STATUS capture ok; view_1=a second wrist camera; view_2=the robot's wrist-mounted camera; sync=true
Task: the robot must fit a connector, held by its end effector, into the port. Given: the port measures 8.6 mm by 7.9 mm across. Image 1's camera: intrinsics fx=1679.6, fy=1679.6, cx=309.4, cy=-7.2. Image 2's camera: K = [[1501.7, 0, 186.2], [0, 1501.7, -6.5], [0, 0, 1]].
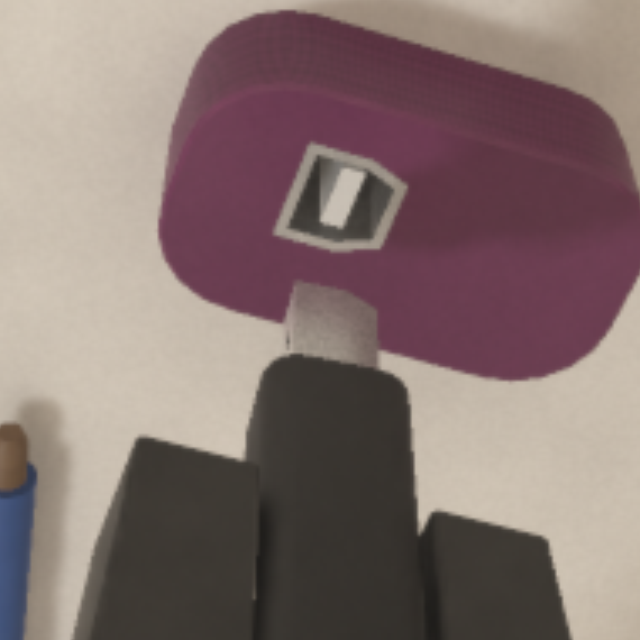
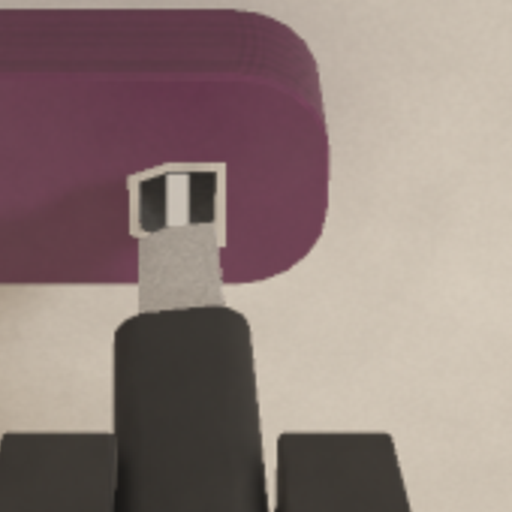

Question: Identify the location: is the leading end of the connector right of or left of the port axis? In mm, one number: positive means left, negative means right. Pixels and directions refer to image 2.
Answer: 0
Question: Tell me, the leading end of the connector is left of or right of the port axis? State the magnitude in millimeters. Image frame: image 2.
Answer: 0 mm
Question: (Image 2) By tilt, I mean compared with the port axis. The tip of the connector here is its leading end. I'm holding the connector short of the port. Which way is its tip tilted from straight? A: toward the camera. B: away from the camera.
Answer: A
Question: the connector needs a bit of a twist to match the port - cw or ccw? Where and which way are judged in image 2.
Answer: cw
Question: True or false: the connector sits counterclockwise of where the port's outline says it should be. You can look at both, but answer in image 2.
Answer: True.
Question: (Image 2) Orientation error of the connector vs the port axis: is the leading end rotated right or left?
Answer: Left
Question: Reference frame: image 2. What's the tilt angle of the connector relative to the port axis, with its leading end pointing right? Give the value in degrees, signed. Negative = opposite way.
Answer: -2.2
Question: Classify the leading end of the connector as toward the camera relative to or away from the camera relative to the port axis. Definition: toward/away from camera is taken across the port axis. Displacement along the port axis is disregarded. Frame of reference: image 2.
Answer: Toward
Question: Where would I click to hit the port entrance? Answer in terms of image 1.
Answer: (342, 203)
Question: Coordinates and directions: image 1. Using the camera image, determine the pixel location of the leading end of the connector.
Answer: (327, 326)
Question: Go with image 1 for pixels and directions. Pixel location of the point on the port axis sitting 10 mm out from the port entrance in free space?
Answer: (344, 271)
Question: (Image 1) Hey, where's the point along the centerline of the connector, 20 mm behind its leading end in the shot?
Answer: (327, 481)
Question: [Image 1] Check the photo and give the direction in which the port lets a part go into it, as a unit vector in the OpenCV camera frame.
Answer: [0.00, -0.47, 0.88]
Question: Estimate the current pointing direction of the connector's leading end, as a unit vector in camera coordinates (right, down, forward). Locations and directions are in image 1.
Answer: [0.01, -0.39, 0.92]
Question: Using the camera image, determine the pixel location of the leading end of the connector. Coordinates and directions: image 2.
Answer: (180, 256)
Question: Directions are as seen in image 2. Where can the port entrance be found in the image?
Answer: (177, 205)
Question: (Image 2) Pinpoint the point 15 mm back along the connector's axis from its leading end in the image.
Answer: (186, 377)
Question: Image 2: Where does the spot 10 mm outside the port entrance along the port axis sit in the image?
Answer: (176, 267)
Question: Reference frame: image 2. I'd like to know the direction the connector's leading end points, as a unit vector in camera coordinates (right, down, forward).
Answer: [-0.04, -0.54, 0.84]
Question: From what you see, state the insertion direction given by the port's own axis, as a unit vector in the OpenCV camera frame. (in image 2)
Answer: [0.00, -0.47, 0.88]
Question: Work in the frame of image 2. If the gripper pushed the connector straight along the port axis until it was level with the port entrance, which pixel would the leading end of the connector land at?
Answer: (180, 175)
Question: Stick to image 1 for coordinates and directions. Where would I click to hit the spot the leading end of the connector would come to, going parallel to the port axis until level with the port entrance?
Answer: (325, 234)
